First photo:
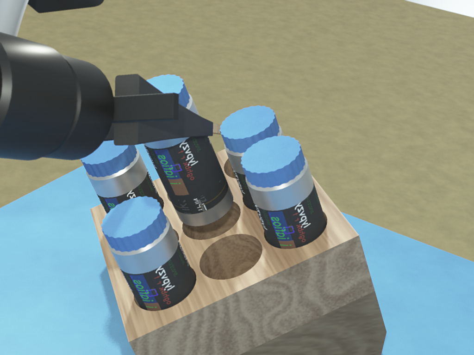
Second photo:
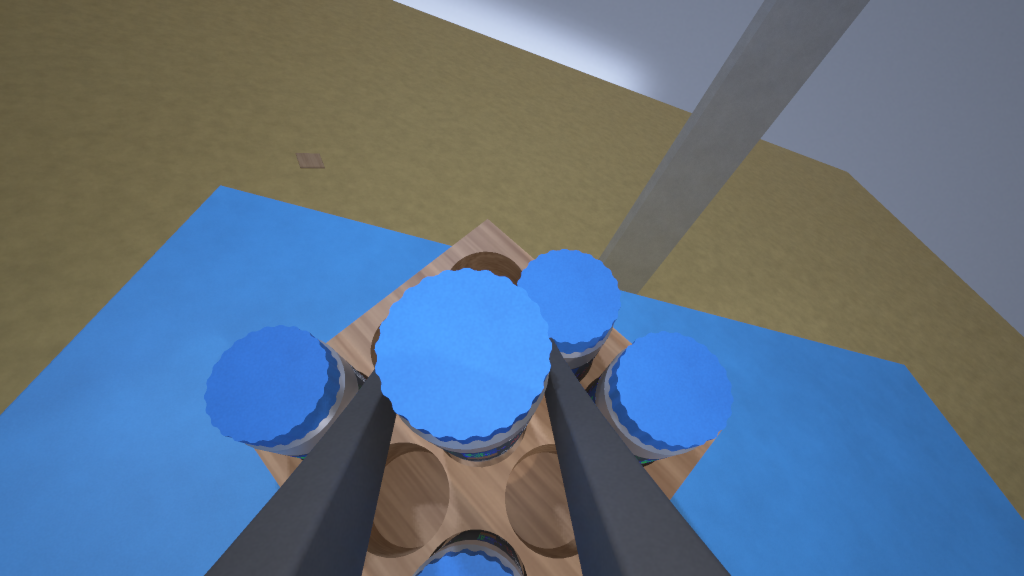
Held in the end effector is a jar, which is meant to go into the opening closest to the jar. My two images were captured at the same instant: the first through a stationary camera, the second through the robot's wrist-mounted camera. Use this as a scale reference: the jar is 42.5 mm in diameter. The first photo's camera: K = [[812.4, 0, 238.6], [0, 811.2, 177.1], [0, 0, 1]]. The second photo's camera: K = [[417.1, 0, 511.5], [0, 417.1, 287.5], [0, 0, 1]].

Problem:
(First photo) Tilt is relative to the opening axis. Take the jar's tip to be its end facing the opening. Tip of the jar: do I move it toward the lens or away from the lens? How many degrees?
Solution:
Toward the lens, 2°
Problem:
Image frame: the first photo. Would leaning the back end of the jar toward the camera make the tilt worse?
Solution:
Yes
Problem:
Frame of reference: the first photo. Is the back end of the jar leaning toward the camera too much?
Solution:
Yes
